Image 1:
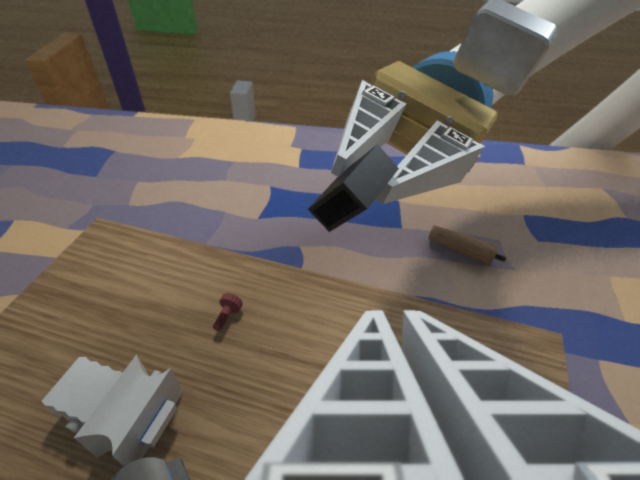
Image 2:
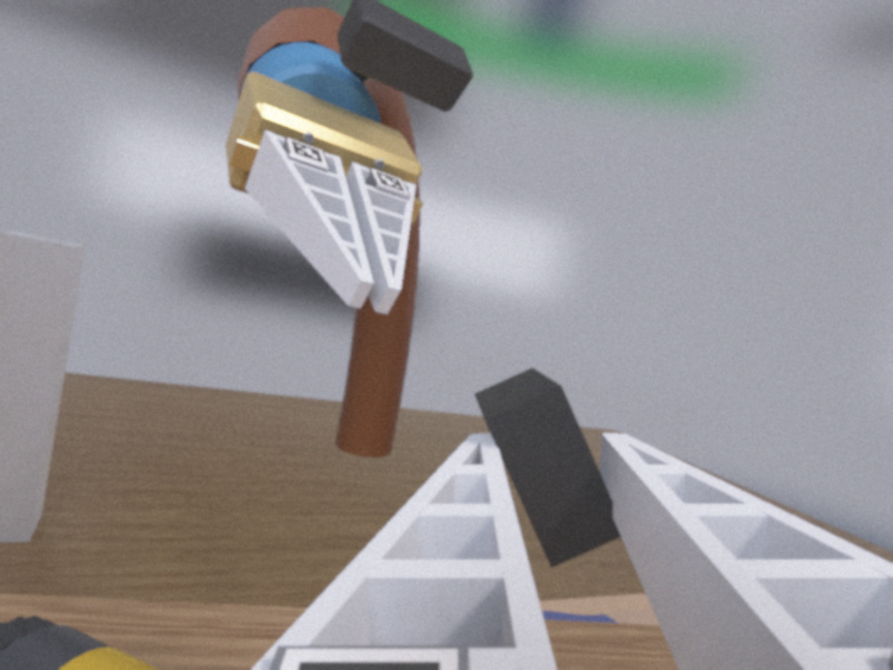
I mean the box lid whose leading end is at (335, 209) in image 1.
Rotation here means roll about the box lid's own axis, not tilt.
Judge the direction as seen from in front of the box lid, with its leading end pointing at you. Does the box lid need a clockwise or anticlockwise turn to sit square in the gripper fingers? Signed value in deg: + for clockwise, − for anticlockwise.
-24.3
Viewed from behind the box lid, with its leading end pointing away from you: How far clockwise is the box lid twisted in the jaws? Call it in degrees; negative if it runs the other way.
-24.3
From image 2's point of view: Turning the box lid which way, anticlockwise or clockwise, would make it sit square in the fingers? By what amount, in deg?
24.3° clockwise
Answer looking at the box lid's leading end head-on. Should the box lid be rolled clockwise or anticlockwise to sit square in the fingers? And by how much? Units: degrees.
24.3° anticlockwise
